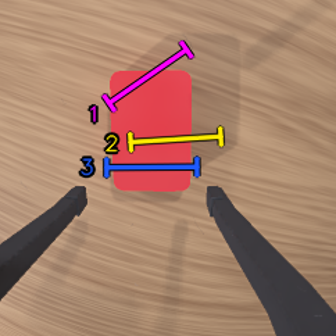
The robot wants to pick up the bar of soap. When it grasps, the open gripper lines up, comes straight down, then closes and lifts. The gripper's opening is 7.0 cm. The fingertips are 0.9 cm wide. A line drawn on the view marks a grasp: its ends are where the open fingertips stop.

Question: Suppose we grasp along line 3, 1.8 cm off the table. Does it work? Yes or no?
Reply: Yes
